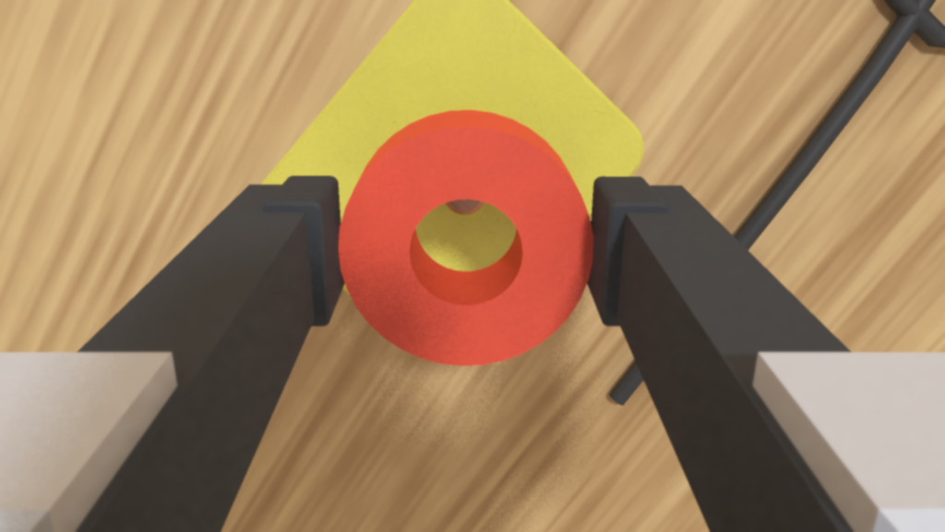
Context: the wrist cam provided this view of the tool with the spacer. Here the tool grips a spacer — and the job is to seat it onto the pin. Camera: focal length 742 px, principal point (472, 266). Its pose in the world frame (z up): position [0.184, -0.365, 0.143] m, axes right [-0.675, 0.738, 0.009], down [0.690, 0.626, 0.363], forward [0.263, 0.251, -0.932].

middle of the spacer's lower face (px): (466, 224)
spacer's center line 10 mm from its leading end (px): (466, 242)
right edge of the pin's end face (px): (481, 195)
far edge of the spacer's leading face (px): (466, 326)
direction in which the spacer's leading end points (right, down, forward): [-0.01, -0.37, 0.93]
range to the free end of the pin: 14.4 cm
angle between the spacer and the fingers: 0°
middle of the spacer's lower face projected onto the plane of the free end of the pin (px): (466, 215)
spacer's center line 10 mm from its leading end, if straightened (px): (466, 241)

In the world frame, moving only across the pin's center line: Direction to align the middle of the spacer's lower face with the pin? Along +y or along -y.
-y

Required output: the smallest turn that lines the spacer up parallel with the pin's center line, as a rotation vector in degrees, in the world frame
[0, 0, 0]

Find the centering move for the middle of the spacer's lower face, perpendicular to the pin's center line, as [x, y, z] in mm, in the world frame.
[-2.9, -3.0, 0.0]

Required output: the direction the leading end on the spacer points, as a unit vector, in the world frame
[0.00, 0.00, -1.00]

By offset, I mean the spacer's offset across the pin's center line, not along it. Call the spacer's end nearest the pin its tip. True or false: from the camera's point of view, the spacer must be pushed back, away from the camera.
False

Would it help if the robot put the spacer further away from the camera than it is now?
No
